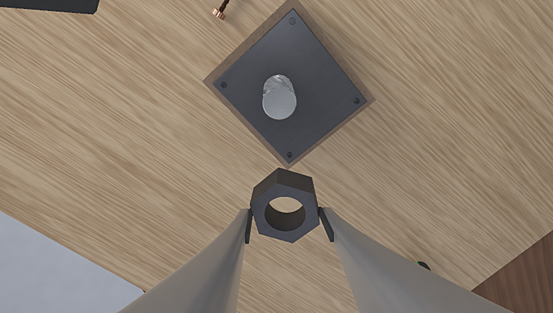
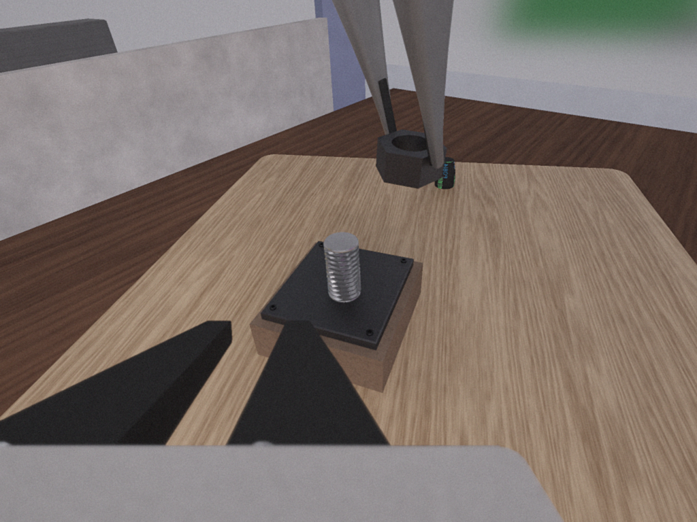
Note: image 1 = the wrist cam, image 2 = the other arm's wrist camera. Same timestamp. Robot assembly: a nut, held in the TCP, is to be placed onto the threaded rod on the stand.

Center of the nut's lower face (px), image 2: (407, 172)
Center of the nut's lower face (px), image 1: (286, 196)
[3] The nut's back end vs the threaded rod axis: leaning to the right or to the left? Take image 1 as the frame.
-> Left
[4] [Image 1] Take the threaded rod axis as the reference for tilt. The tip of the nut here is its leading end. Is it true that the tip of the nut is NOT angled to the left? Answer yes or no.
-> yes
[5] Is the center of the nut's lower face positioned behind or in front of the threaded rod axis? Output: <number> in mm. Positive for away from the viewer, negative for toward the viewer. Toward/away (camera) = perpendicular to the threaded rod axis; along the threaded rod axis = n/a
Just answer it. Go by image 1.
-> 45
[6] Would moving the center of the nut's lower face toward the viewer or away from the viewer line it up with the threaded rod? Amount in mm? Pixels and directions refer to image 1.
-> Toward, 45 mm
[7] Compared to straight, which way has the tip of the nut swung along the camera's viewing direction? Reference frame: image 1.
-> Toward the camera
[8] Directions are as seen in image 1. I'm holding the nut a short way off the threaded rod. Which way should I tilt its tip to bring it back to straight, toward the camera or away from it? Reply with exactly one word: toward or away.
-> away
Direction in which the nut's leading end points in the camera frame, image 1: [0.06, -0.43, 0.90]
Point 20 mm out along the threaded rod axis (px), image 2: (338, 209)
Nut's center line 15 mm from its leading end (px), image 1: (285, 212)
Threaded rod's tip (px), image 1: (279, 103)
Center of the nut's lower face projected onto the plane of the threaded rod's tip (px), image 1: (284, 173)
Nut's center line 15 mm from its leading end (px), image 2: (411, 146)
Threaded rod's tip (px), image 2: (341, 241)
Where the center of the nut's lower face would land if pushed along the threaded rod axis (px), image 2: (405, 216)
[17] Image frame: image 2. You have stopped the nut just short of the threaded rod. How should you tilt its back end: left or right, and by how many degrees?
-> Left, 4°
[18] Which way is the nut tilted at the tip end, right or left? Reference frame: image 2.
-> Left
